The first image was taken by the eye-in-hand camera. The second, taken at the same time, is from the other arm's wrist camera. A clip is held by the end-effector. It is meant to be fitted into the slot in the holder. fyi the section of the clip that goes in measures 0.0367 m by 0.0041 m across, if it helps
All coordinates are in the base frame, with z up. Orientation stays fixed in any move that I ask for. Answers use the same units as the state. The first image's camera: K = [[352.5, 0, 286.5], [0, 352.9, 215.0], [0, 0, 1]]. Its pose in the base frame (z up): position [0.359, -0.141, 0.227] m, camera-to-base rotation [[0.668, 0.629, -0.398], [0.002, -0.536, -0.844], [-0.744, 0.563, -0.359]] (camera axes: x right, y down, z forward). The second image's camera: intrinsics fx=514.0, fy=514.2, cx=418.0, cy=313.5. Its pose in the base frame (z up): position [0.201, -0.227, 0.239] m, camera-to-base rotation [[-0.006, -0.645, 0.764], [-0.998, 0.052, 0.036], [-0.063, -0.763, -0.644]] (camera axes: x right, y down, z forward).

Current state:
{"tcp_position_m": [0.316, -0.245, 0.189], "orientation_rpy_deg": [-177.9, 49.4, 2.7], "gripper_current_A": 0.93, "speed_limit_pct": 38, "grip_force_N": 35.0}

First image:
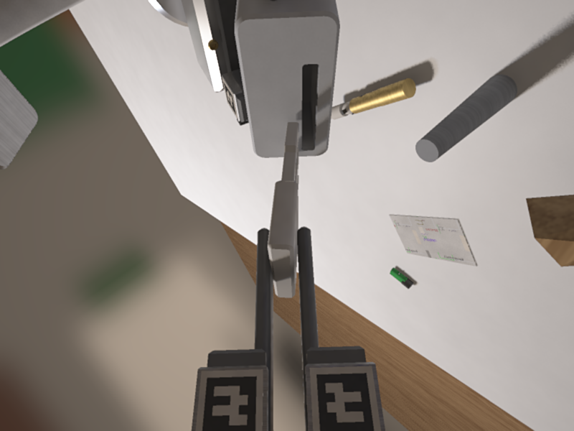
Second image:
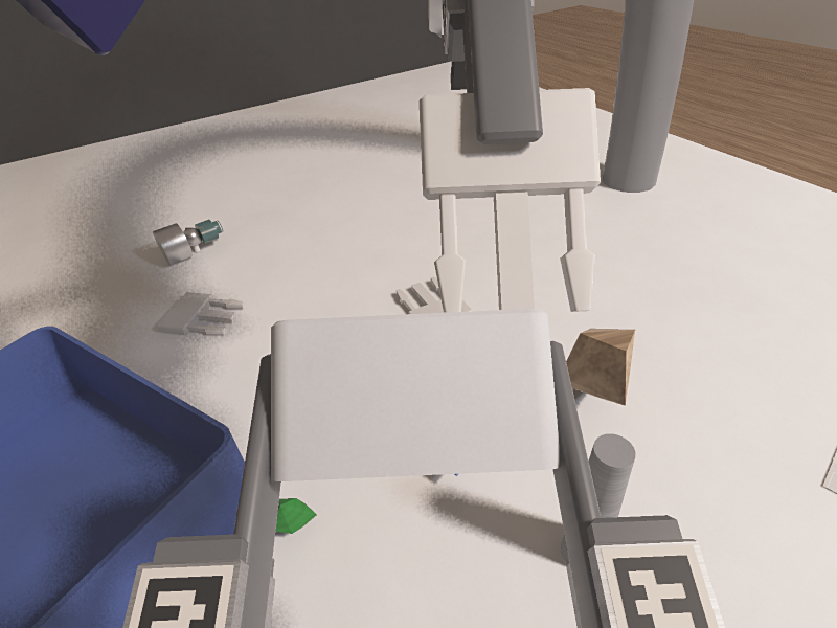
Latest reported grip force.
35.0 N
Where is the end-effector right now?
[0.316, -0.245, 0.189]
